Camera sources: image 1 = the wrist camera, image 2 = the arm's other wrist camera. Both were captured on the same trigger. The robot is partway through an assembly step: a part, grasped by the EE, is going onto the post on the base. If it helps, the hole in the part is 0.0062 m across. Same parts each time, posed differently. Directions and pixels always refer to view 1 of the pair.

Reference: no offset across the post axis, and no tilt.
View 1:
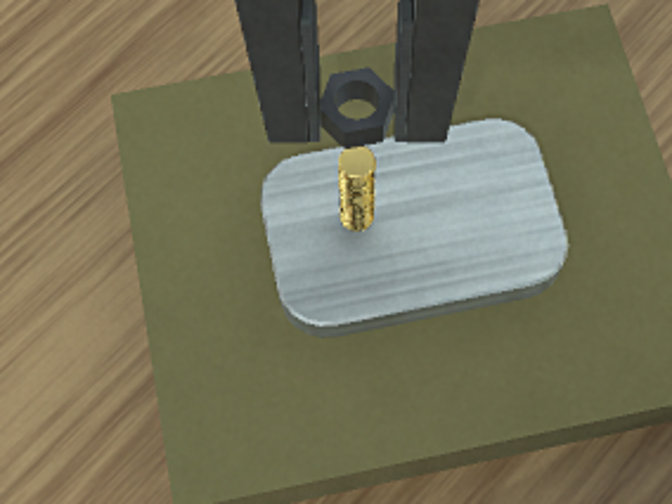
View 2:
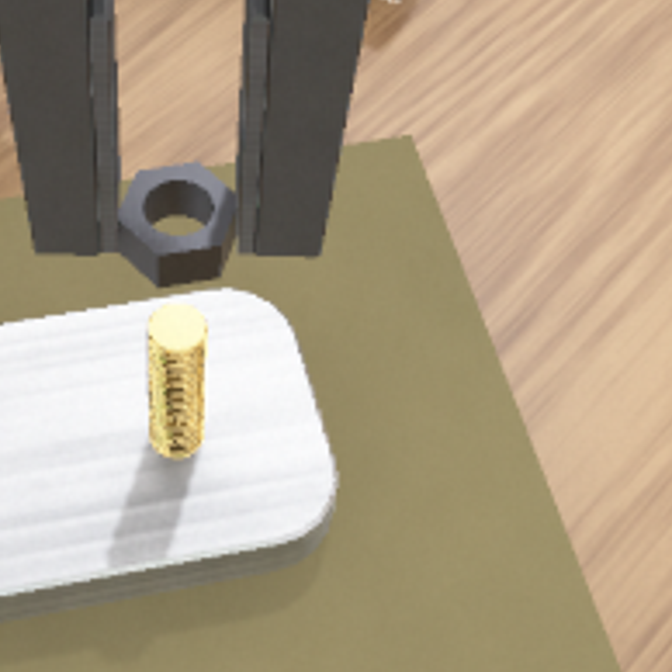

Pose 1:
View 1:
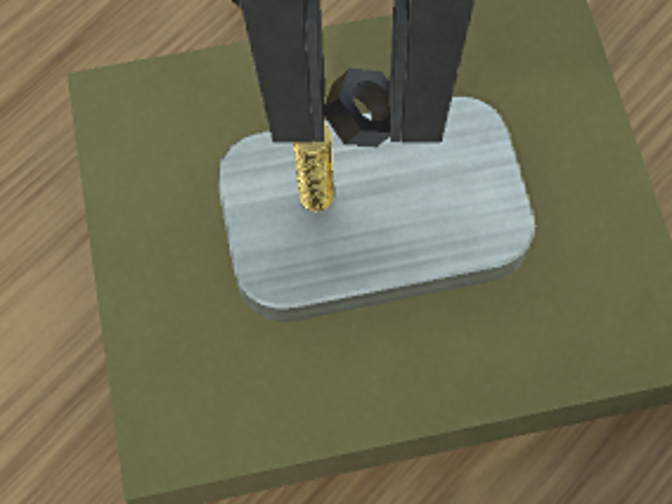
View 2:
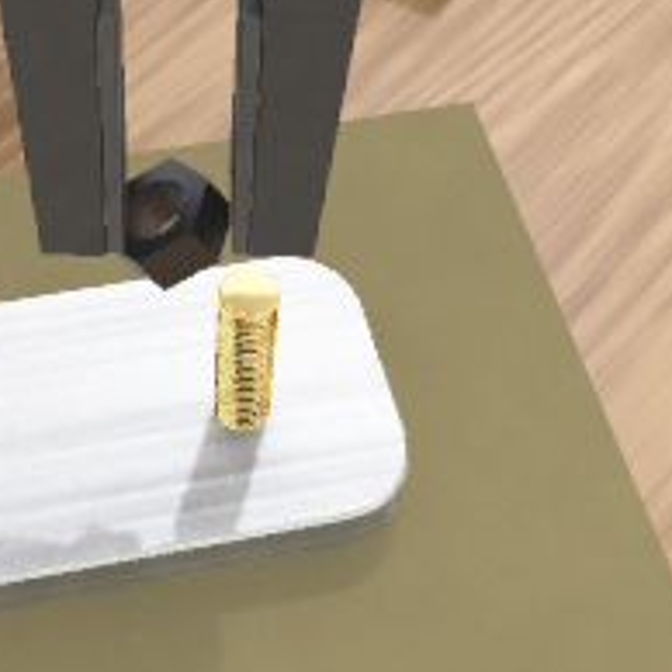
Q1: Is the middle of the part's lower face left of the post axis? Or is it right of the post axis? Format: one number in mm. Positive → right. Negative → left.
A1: 6.2
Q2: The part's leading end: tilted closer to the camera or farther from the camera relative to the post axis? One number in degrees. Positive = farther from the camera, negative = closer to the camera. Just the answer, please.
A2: 2
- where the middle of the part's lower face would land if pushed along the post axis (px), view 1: (353, 139)
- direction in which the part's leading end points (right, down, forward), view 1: [-0.51, 0.31, 0.80]

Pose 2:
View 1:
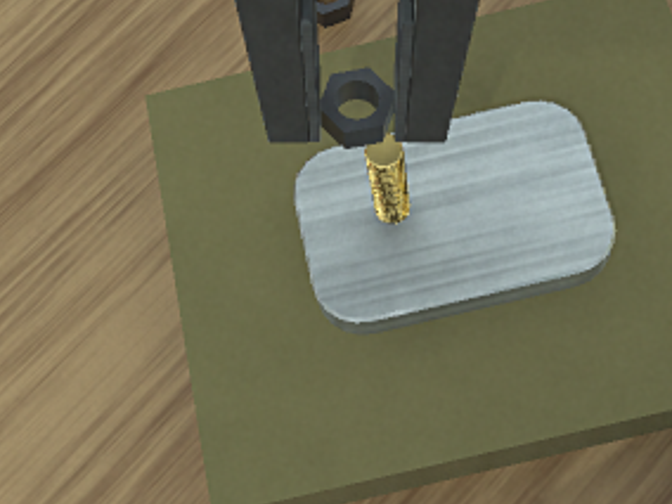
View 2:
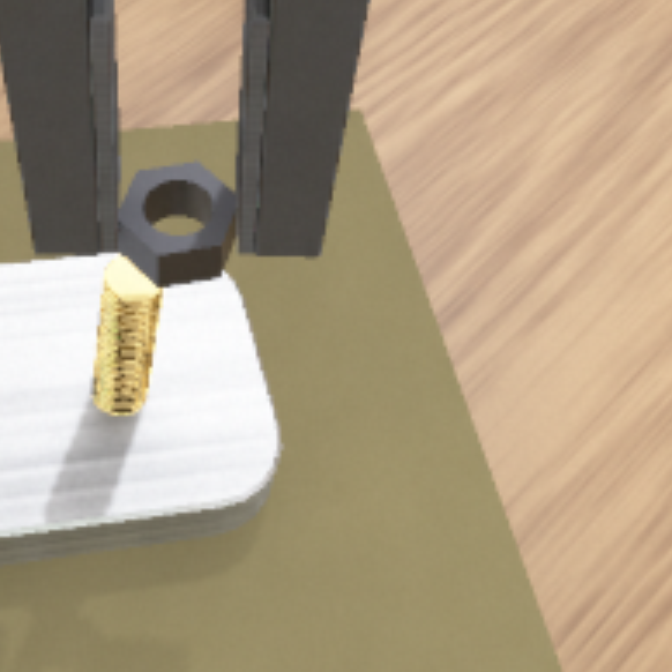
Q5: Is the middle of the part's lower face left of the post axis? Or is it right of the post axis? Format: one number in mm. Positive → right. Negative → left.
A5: -3.1
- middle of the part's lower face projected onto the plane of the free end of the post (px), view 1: (361, 142)
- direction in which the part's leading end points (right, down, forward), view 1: [0.00, 0.36, 0.93]
